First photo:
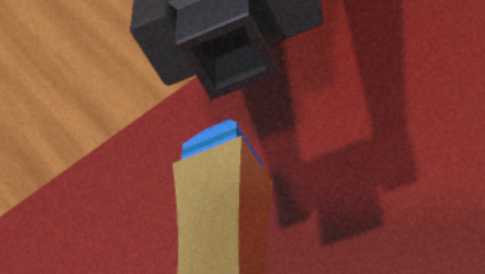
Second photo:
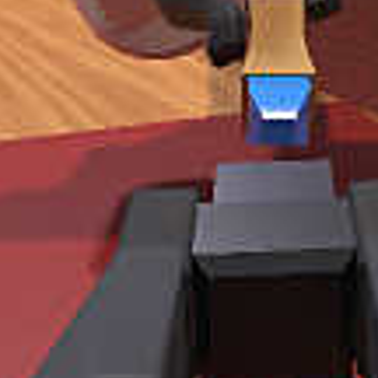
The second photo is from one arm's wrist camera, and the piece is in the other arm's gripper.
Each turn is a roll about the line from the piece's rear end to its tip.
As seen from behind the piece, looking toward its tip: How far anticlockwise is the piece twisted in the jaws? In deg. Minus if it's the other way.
27.7
